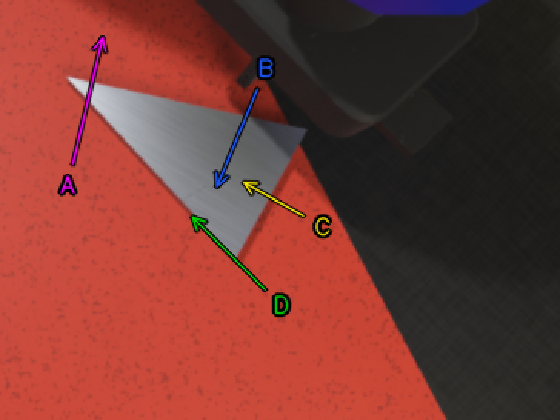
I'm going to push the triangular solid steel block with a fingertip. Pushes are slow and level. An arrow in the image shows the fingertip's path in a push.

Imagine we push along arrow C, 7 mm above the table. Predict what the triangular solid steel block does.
It slides along with almost no turn.
